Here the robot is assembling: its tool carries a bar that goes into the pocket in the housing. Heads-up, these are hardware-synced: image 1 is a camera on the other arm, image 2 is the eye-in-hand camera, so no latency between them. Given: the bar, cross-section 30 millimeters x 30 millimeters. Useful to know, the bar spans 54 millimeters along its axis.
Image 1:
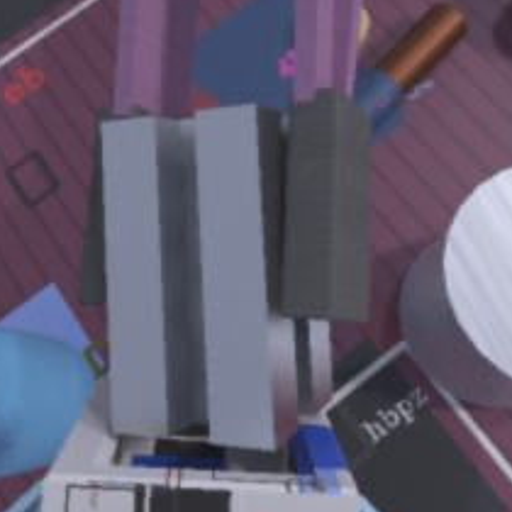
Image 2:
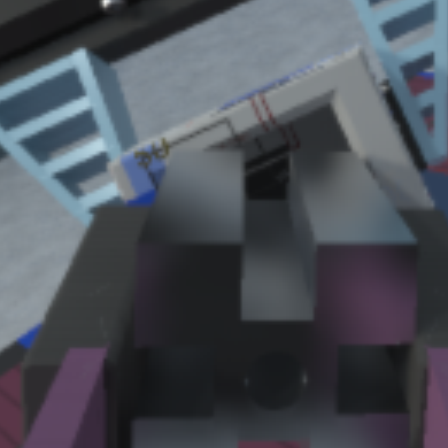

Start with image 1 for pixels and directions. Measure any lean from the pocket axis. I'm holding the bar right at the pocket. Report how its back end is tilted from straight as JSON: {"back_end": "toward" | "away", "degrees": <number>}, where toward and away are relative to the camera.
{"back_end": "away", "degrees": 4.0}
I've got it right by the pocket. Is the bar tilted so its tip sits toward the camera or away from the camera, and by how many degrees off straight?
Tip toward the camera, 4.0°
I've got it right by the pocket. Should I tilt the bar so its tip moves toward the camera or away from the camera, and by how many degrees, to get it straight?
Tip away from the camera, 4.0°
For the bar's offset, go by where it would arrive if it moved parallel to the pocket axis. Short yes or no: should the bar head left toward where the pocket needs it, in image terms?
Yes
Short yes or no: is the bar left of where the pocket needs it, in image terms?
No
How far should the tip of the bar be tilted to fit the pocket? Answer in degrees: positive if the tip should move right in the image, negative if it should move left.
-5.8°
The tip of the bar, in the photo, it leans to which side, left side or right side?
right
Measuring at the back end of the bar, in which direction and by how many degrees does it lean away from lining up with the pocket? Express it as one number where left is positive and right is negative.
+5.8°
